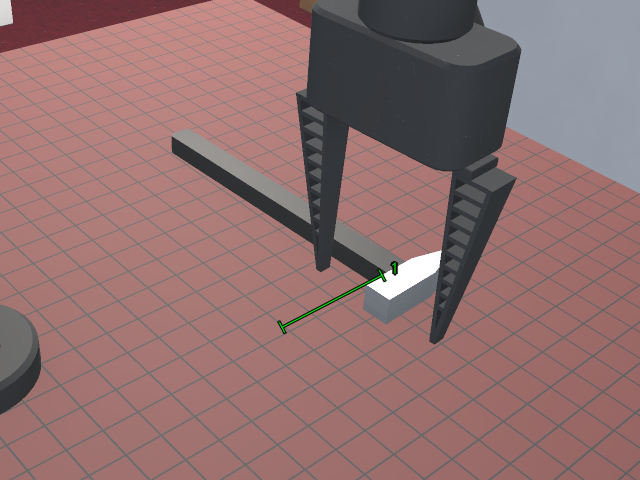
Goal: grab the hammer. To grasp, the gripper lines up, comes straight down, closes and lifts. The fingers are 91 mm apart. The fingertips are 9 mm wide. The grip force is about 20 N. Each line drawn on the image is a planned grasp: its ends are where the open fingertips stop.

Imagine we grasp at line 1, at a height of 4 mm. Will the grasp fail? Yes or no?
Yes
